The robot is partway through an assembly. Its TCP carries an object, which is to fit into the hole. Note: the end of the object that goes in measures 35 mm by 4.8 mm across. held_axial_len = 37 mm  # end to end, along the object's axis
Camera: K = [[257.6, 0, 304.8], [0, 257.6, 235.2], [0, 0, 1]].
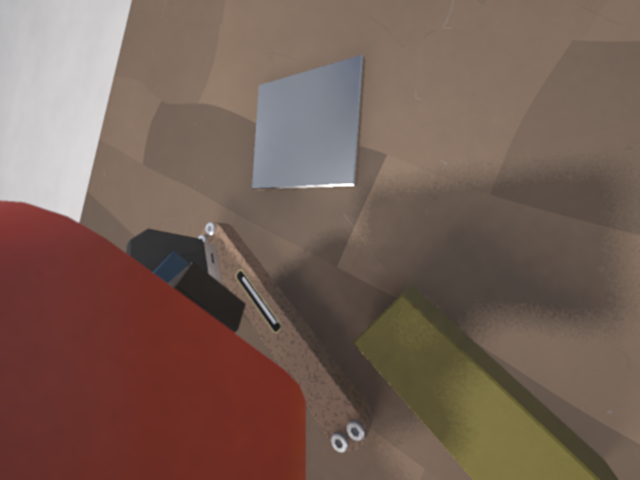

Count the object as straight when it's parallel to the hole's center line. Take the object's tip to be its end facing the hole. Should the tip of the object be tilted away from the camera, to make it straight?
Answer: Yes

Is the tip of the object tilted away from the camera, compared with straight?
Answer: No

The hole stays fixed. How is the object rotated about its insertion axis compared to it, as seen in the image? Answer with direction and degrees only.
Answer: clockwise 11 degrees

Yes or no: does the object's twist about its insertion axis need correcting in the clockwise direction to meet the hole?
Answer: No

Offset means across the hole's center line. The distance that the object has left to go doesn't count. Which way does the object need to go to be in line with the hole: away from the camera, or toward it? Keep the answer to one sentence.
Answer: It needs to go toward the camera.

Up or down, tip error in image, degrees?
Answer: Down 13°

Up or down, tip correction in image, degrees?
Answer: Up 13°
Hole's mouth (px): (257, 299)
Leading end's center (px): (219, 275)
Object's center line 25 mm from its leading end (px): (162, 270)
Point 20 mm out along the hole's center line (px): (225, 308)
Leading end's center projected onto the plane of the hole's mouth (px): (235, 273)
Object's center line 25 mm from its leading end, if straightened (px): (168, 282)
